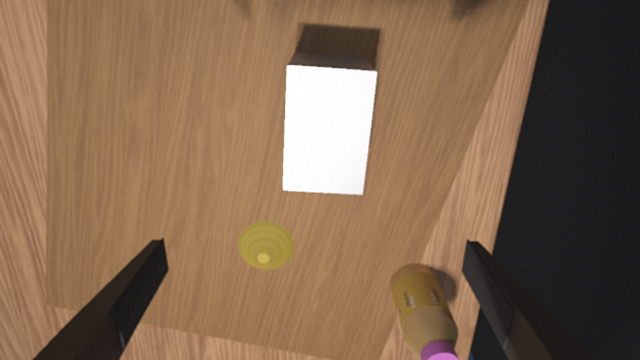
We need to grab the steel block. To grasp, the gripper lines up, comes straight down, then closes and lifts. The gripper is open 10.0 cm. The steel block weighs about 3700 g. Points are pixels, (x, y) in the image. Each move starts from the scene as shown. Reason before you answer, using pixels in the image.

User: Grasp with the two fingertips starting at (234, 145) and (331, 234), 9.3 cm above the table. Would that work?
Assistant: Way in: clear.
Between the pads: nothing. They close 0.7 cm short of it.
Answer: No.

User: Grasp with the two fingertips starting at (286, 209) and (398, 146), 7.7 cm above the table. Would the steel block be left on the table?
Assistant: Way in: clear.
The fingers overlap it by 0.9 cm from their tips.
They meet a corner or a slope.
That's too steep for friction to hold.
Answer: Yes.
